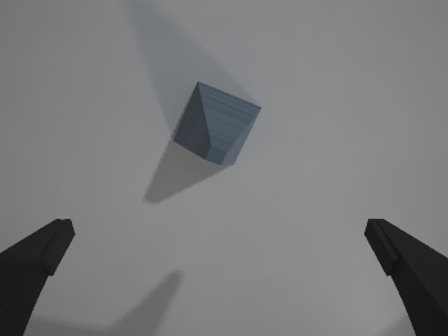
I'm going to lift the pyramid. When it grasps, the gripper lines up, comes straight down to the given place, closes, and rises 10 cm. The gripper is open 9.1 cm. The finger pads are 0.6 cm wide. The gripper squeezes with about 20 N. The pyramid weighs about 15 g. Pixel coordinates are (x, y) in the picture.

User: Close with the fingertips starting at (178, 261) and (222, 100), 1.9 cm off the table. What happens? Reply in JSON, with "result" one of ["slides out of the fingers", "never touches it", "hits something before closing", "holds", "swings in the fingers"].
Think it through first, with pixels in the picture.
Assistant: Way in: clear.
The fingers overlap it by 1.7 cm from their tips.
Width at the pads: 1.8 cm
Once gripped, the pads press on it about 20° from head-on.
Weight: about 15 g
Center of mass: (216, 132), 0.2 cm horizontally from the middle of where it's gripped
The pads can hold that.
Answer: {"result": "holds"}
